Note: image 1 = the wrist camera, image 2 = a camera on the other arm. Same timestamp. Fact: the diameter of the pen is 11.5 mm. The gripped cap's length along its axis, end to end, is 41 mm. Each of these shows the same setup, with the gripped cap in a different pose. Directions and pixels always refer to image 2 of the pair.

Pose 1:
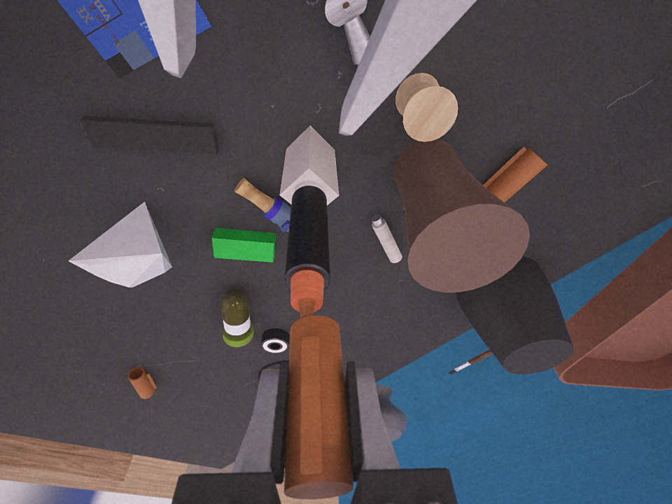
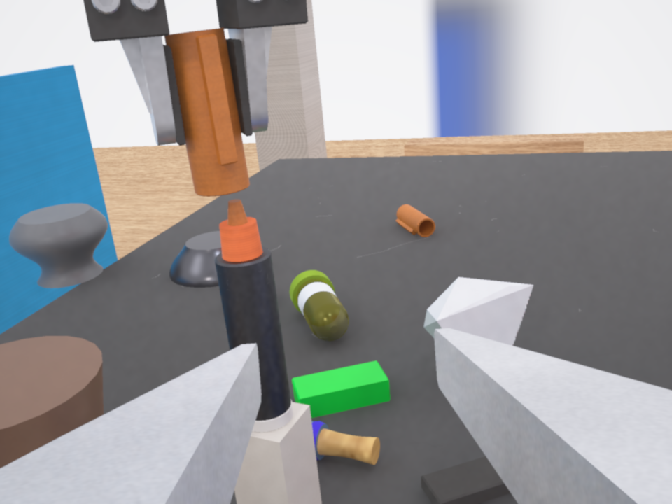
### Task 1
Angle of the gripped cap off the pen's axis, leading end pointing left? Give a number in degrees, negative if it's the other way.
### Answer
-1
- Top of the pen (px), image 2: (234, 200)
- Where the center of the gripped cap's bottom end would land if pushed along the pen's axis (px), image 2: (224, 202)

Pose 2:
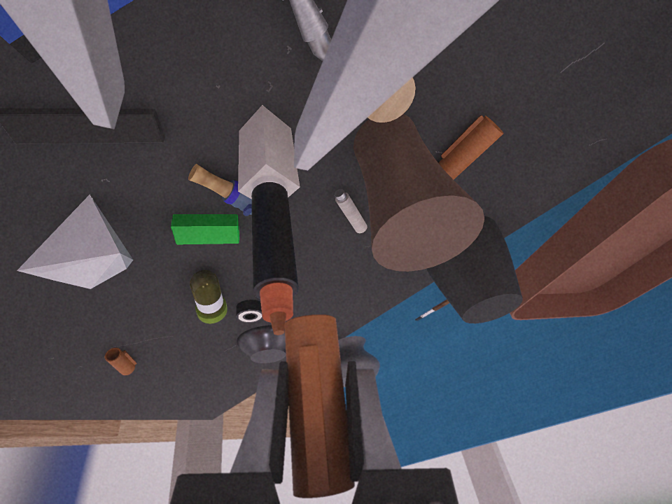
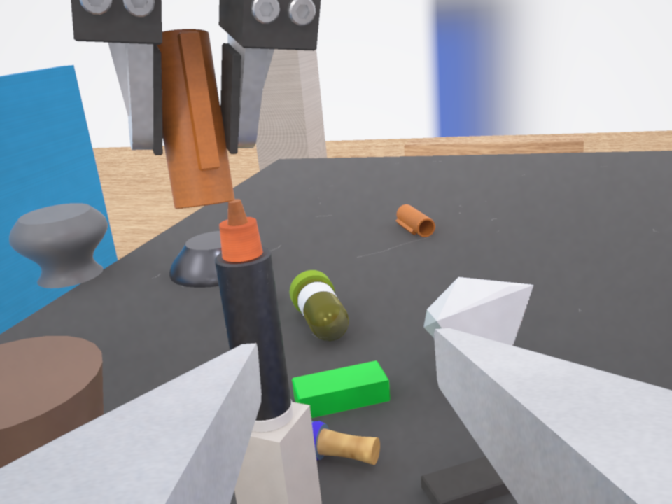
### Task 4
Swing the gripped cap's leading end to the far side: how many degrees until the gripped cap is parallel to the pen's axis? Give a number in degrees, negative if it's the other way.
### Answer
13
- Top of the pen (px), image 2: (234, 200)
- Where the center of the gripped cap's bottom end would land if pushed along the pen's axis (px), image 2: (207, 221)

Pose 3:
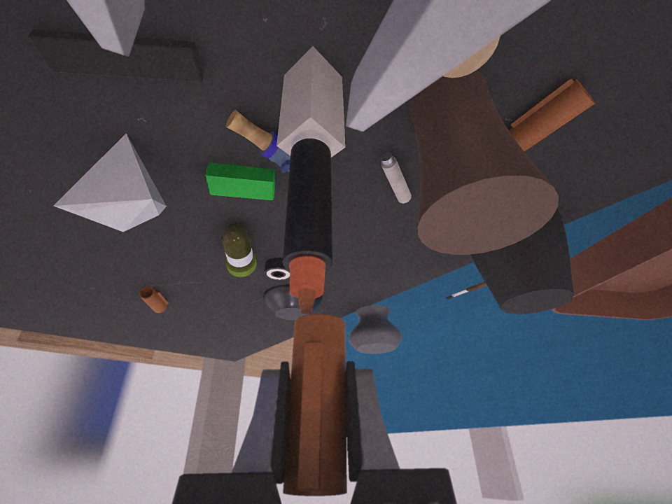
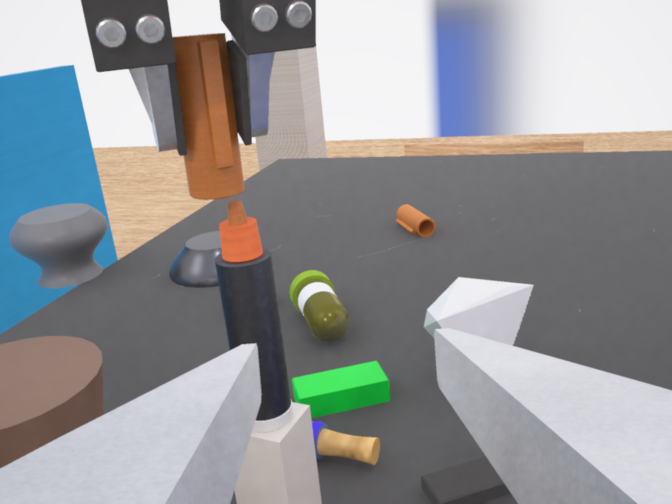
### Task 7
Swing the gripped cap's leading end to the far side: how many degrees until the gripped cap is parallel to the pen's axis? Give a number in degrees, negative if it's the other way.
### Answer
0
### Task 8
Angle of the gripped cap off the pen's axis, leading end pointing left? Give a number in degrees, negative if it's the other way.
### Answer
1
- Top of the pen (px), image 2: (234, 200)
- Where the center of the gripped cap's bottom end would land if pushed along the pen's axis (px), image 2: (219, 202)

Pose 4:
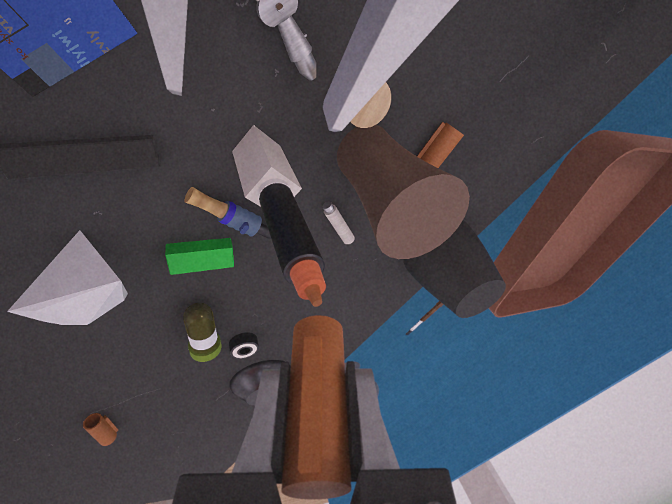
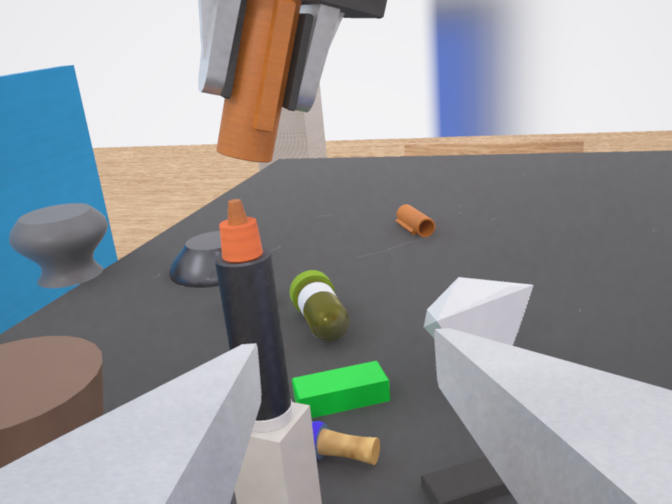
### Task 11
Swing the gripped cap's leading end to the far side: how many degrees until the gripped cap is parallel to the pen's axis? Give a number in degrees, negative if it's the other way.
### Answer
2
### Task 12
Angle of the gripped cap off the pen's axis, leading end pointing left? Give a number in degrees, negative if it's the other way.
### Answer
18
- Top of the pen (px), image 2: (234, 200)
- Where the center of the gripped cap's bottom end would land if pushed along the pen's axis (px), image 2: (250, 201)
